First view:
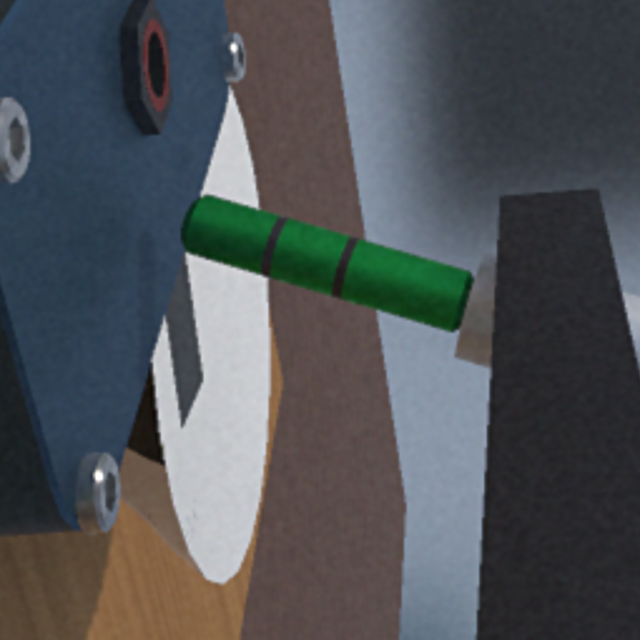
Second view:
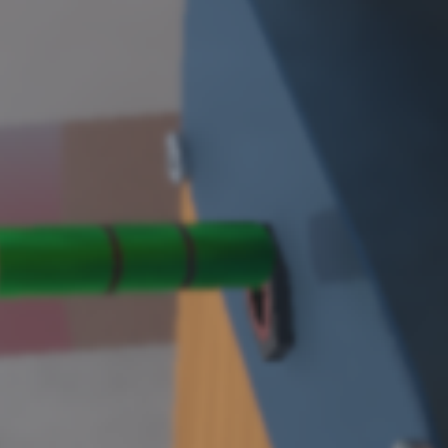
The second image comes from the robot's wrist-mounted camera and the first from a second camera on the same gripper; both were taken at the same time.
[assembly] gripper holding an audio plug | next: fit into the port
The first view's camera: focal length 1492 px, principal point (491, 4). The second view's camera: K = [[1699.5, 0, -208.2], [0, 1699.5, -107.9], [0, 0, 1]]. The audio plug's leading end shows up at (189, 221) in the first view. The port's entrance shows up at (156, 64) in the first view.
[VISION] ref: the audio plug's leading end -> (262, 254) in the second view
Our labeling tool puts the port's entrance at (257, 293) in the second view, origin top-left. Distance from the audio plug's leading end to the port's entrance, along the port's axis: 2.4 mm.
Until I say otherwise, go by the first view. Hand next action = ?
Swing the audio plug's tail end 20° toward the top of the picture and 3° further from the camera, pivoting on its tip. Move the audio plug 16 mm toward the top of the picture. Then guide it straight in.
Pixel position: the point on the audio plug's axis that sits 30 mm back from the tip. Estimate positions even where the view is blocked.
(470, 304)
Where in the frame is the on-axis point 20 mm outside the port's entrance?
(348, 48)
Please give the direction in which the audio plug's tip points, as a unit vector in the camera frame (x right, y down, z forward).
[-0.96, -0.26, 0.11]
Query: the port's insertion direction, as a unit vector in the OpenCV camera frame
[-1.00, 0.08, 0.03]
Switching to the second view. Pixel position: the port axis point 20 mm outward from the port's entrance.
(62, 308)
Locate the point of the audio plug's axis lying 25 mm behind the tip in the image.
(21, 261)
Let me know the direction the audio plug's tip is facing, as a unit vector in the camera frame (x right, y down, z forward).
[0.95, 0.04, 0.31]
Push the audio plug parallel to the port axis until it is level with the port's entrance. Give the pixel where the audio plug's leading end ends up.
(288, 251)
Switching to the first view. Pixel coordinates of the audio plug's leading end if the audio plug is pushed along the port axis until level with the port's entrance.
(165, 222)
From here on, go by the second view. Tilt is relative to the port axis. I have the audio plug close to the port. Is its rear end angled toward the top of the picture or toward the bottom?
Top
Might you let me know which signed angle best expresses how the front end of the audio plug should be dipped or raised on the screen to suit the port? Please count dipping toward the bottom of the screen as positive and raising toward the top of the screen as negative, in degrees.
-2°
